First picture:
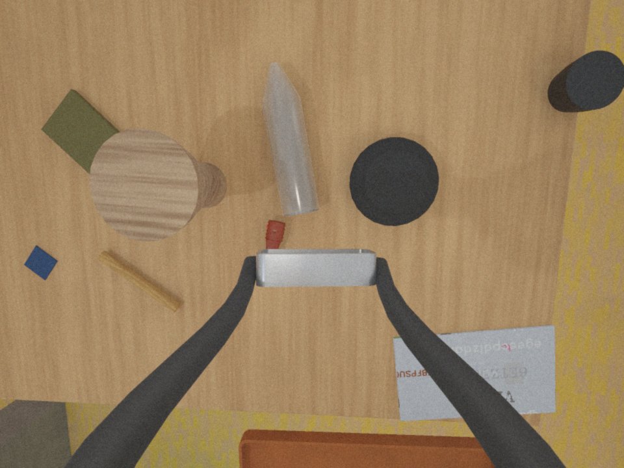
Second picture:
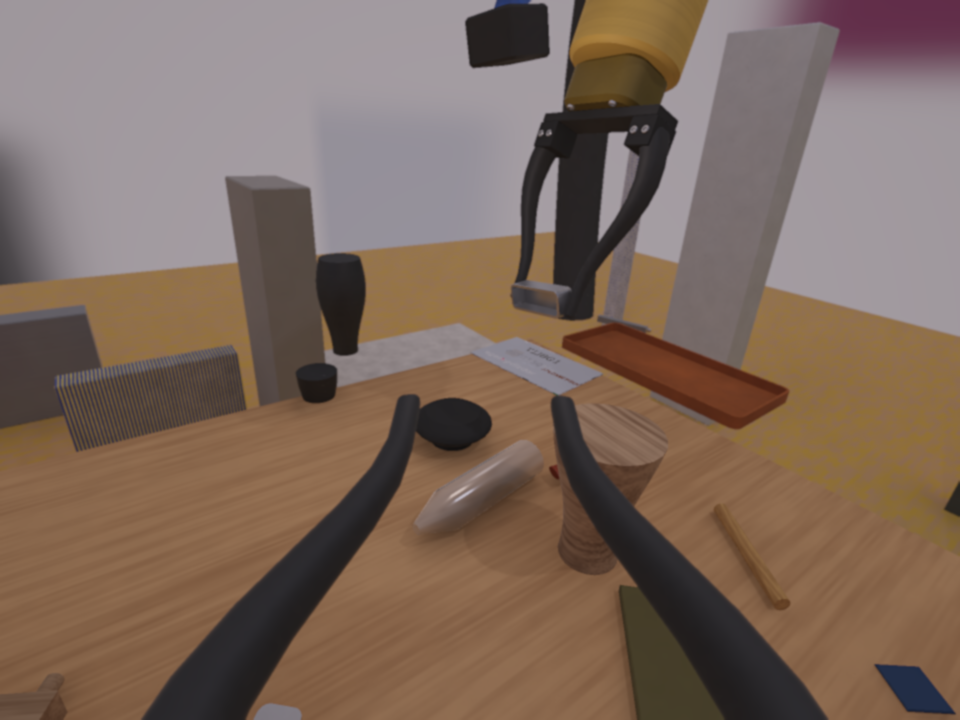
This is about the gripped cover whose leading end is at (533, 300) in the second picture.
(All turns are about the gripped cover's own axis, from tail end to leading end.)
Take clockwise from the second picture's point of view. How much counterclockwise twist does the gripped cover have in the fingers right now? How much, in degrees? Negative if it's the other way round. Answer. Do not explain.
+5
